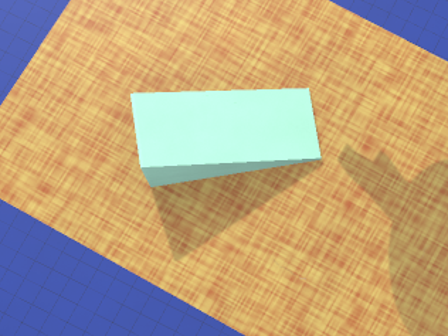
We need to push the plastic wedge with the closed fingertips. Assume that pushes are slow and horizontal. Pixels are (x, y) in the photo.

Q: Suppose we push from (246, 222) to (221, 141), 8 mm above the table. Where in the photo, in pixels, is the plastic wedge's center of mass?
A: (203, 134)

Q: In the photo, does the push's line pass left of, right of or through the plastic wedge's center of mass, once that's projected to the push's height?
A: Right of it

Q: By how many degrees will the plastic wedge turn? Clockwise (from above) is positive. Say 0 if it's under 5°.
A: -32
